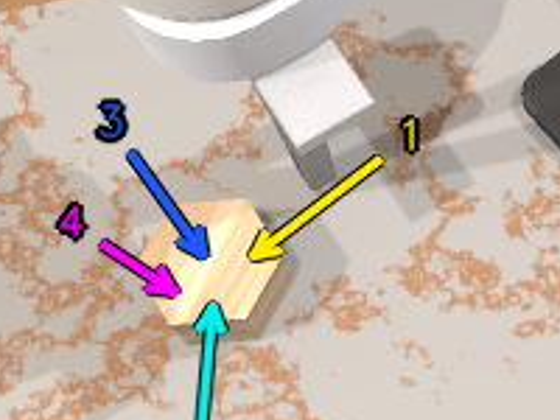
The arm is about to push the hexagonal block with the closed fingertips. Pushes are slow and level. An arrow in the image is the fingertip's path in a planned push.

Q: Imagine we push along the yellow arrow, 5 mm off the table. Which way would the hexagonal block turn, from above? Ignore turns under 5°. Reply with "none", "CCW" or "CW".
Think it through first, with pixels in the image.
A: The push goes from (378, 160) to (254, 255).
In the image, it goes mostly left.
The center of mass is at (216, 272). Projected to the push's height, it's at (221, 278).
The push's line passes through the center of mass.
Pushing left, through the center of mass, slides it with almost no turn.
Answer: none
